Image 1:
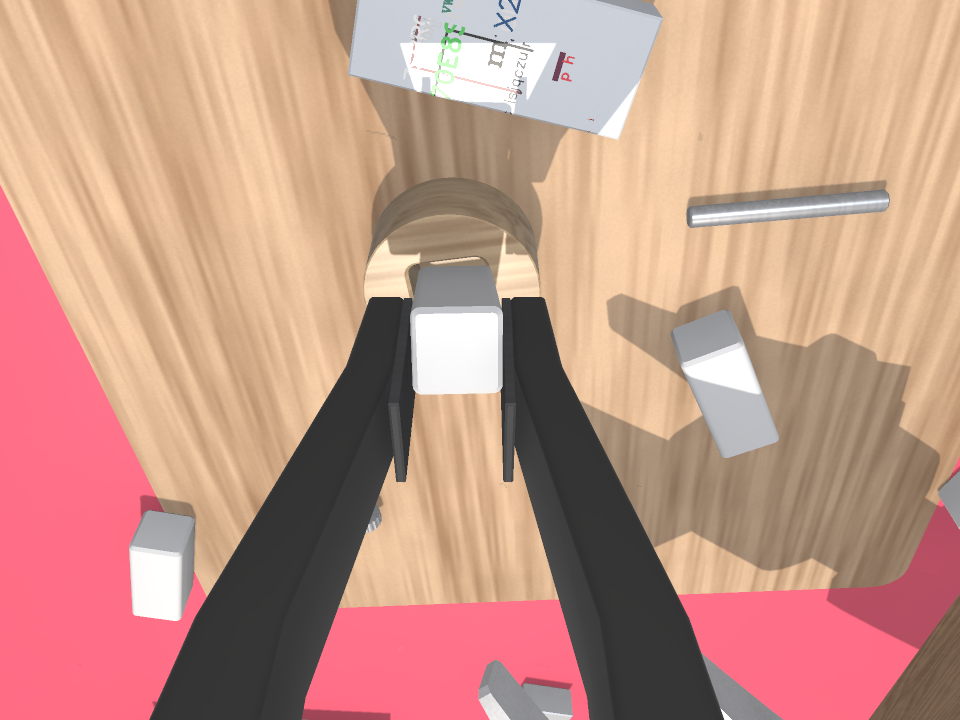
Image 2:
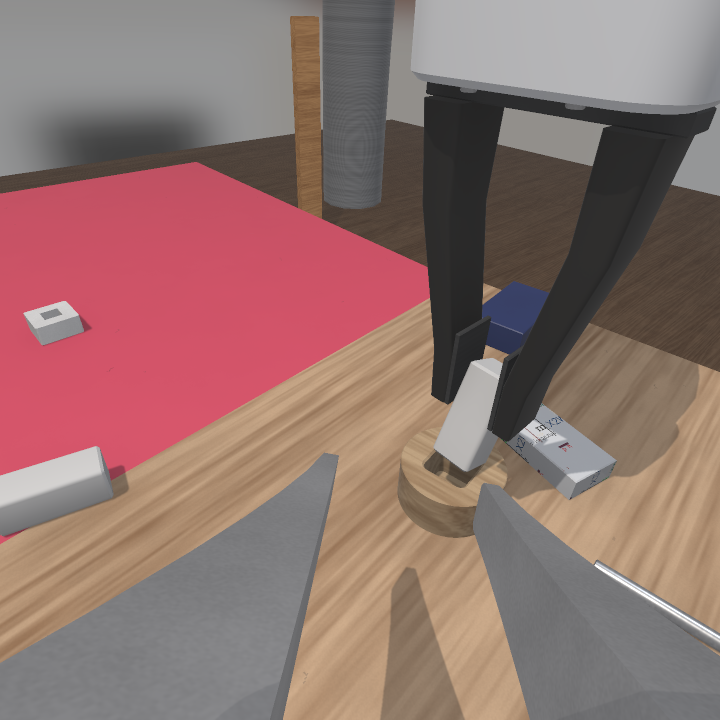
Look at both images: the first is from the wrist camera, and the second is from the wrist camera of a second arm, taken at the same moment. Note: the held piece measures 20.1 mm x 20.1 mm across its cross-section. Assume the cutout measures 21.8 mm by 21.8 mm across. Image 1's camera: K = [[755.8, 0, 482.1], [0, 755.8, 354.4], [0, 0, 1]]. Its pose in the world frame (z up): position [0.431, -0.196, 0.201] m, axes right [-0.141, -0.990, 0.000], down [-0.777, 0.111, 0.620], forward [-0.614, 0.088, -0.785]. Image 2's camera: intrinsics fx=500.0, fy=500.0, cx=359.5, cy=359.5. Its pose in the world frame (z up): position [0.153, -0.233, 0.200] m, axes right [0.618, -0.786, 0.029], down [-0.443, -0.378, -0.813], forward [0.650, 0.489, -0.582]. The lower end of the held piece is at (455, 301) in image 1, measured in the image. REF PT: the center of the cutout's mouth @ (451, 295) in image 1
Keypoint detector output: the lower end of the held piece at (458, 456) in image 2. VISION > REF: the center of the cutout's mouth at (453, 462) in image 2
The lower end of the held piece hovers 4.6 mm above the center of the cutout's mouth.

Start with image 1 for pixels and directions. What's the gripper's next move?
Swing the held piece's rear end 20.6° farther from the camera, pivoting on its tip. Turn it 8.1° counterclockwise, as seen from its rear end. Move the held piece 1.2 mm left and 1.3 mm farther from the camera. Then push it straight in.
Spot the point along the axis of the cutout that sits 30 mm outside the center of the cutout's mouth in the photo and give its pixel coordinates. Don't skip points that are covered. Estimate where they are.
(447, 361)
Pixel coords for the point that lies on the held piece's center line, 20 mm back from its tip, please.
(456, 319)
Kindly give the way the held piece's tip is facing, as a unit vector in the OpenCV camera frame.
[-0.04, -0.31, 0.95]
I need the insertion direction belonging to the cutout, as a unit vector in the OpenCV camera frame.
[0.00, -0.62, 0.78]
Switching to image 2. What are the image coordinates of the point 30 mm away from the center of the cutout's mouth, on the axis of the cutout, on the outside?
(462, 415)
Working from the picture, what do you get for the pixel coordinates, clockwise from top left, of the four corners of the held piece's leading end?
(433, 449), (453, 442), (483, 463), (464, 472)
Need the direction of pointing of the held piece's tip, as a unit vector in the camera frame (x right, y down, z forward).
[-0.31, 0.88, 0.37]
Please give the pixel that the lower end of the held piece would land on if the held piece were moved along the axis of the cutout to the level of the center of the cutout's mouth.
(457, 463)
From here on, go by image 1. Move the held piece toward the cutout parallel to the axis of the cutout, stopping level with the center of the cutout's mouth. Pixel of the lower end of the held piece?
(456, 291)
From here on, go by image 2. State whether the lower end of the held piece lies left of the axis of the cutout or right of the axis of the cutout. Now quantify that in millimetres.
1.7 mm right
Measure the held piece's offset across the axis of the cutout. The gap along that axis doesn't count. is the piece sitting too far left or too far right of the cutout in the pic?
too far right
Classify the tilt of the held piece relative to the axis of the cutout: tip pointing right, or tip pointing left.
Left
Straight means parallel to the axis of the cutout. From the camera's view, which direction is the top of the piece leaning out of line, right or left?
Right
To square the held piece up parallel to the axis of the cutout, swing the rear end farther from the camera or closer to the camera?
Closer
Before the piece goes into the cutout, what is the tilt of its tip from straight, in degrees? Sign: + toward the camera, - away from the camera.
+17.0°
